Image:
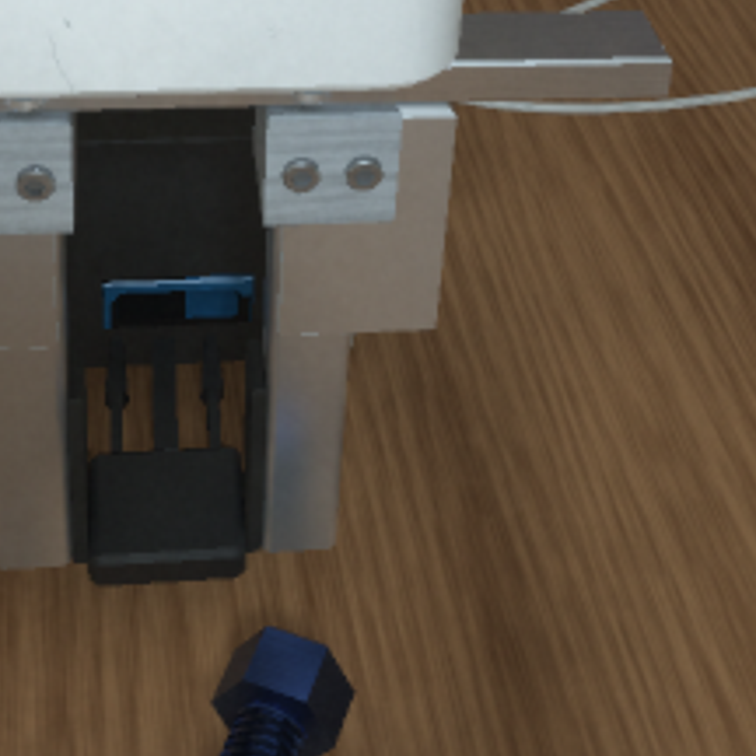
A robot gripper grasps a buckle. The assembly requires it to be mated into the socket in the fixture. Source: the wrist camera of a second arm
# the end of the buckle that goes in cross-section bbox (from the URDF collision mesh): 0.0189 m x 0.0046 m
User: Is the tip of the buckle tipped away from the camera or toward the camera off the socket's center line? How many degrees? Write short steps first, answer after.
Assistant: Tip at (163, 344)
30 mm back along its center line: (166, 508)
If it were straight, that would be at (168, 494)
The difference has a component of 15.3 px away from the camera
At about 4.42 px/mm, that's 15.3 / 4.42 = 3.5 mm
Its back end leans asin(3.5 / 30) = 7° that way, so its tip points toward the camera
So: toward, 7°
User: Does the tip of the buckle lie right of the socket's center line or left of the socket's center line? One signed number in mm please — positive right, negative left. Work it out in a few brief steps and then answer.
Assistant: Tip at (163, 344), socket at (178, 304)
Gap along the axis ≈ 3.9 mm
Pushed straight in, it lands at (163, 326)
Its miss has a component of 16.2 px left
Scale that way ≈ 6.12 px/mm
Offset = 16.2 / 6.12 = 2.6 mm
So: -2.6
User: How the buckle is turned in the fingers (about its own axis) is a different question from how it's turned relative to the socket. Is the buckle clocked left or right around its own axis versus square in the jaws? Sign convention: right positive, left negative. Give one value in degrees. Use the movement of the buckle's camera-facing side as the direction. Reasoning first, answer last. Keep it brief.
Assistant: Across its tip, its midline runs from (111, 346) to (215, 342)
Square in the fingers, that would run from (111, 346) to (215, 342)
So it's rolled about 0°
So: 0
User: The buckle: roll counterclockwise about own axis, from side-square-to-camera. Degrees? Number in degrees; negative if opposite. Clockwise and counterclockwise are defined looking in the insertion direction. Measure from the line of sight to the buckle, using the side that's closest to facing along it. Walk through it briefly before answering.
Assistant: Across its tip, its midline runs from (111, 346) to (215, 342)
Square to the camera, that would run from (111, 347) to (215, 341)
So it's rolled about 1° clockwise
So: -1
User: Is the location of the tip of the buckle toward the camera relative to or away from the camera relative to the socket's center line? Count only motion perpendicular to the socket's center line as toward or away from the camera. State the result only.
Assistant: away
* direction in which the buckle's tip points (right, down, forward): [-0.12, -0.63, 0.76]
